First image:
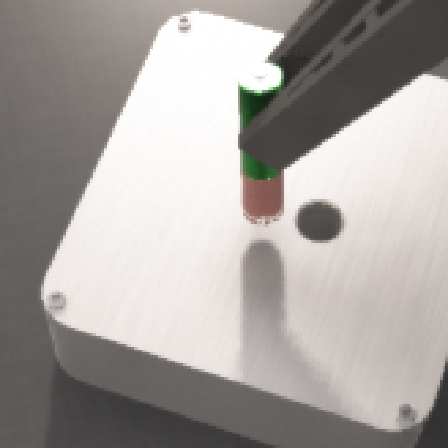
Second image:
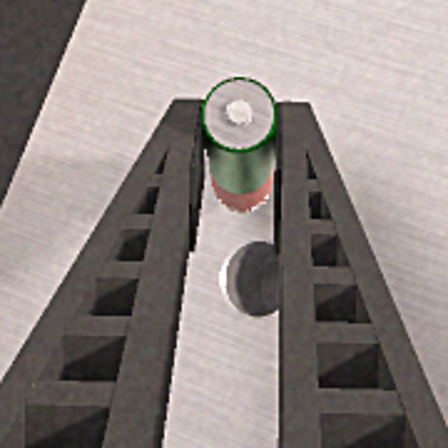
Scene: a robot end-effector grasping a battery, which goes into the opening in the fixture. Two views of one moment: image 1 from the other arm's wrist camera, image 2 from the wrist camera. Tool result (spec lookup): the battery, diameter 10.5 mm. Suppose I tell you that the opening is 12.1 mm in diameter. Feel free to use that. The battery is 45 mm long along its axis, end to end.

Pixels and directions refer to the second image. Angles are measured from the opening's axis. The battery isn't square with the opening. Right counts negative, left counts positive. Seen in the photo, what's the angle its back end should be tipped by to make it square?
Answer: 14°
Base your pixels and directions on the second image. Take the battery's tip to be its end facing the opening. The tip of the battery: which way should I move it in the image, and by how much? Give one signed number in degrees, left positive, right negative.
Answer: -14°
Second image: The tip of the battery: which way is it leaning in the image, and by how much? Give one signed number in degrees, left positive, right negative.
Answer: 14°
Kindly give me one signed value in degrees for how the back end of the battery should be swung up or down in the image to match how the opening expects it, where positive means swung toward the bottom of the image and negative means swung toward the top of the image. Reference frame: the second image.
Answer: +3°
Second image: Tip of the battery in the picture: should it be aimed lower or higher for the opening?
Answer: higher
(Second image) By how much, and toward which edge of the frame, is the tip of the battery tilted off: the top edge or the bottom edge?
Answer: 3° toward the bottom edge
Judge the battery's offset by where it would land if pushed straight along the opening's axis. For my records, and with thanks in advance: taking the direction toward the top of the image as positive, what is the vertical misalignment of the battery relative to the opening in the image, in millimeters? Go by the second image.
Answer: +15 mm
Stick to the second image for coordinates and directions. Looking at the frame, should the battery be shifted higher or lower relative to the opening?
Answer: Lower
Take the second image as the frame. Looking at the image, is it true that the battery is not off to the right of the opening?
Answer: Yes
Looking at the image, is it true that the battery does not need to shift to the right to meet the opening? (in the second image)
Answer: No
